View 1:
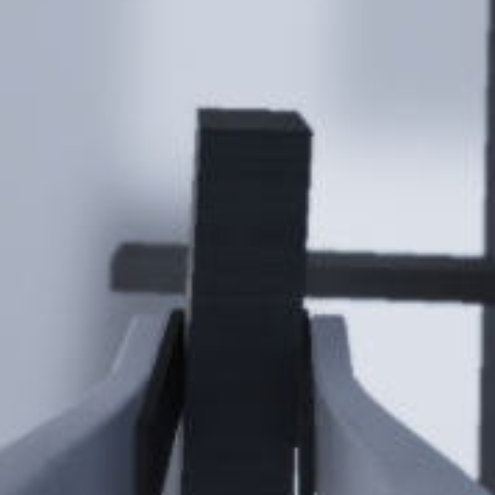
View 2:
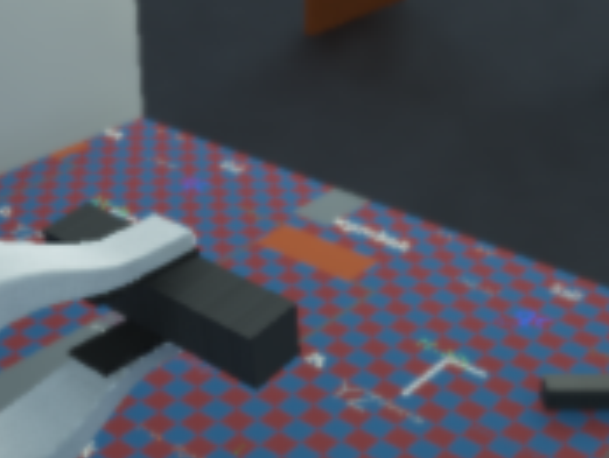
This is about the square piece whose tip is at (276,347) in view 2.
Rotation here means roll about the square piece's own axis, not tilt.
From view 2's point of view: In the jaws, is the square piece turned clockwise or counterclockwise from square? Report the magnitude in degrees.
8° counterclockwise
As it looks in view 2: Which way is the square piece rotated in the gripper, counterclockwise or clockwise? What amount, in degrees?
8° counterclockwise
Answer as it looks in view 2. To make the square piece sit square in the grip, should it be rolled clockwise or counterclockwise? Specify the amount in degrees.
8° clockwise
